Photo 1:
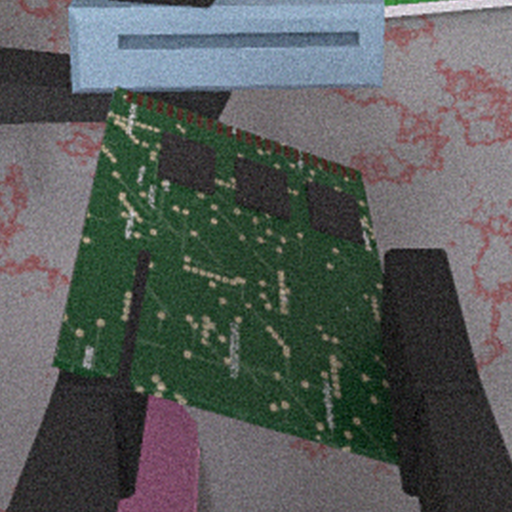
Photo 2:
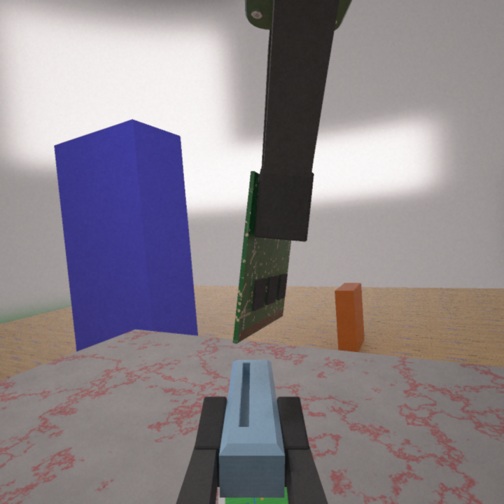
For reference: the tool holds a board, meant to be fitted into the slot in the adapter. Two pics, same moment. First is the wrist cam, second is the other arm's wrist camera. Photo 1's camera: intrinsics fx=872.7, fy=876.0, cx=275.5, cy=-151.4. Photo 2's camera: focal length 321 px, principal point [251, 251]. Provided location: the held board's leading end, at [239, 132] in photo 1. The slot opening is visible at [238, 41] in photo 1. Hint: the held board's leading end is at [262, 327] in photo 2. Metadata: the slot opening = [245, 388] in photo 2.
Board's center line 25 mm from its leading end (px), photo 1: [241, 225]
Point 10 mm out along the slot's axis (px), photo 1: [238, 61]
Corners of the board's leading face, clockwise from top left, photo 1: [119, 85], [357, 169], [354, 175], [116, 92]
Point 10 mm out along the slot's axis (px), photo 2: [245, 365]
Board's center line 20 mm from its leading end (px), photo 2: [267, 280]
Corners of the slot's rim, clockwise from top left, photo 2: [243, 362], [250, 362], [249, 426], [239, 426]
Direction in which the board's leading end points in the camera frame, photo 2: [-0.10, 0.99, 0.05]
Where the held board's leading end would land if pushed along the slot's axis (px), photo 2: [261, 387]
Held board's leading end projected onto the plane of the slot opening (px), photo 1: [240, 70]

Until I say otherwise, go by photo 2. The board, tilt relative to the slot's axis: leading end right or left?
Left

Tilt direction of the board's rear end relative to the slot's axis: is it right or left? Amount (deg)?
6° right

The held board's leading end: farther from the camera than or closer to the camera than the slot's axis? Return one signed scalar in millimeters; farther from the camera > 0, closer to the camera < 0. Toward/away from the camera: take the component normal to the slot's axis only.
0

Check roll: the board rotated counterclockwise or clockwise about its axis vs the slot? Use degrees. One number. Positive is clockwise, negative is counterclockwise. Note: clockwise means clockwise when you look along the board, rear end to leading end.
24

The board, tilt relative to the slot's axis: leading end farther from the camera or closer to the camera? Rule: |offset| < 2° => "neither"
neither

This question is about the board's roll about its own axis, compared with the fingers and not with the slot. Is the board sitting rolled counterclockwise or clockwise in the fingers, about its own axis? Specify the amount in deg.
24° clockwise

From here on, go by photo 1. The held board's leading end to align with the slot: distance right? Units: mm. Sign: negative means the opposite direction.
-1
